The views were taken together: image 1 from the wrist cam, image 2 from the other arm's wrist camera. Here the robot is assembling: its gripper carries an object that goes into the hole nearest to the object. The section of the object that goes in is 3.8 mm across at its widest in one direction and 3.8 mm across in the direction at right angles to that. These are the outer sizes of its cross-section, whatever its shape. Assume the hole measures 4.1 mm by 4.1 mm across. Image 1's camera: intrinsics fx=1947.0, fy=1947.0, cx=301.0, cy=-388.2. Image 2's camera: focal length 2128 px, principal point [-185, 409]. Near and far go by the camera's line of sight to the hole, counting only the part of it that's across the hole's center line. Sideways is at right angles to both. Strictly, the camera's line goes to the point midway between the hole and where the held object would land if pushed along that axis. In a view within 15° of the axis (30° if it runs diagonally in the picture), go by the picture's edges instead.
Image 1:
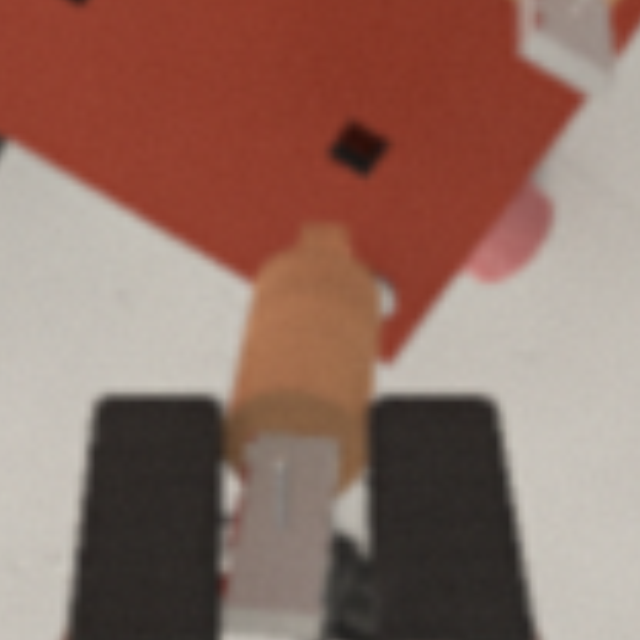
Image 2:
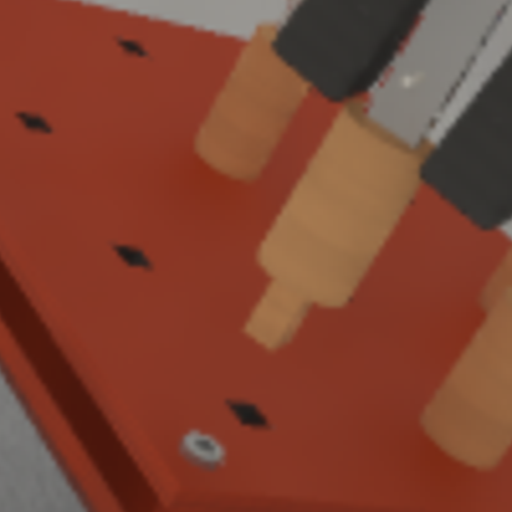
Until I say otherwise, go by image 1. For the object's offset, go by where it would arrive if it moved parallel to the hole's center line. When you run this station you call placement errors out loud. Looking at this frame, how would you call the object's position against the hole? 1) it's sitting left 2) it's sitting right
1
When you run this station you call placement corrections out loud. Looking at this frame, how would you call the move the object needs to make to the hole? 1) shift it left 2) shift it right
2
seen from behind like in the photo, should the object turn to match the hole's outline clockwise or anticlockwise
clockwise
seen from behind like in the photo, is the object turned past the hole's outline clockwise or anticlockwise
anticlockwise
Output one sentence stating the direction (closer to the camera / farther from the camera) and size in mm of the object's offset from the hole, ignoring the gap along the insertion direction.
The object is 3.5 mm farther from the camera.
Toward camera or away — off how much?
3.5 mm away from the camera.
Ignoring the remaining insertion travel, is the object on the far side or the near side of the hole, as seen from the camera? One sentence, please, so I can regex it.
It is on the far side.
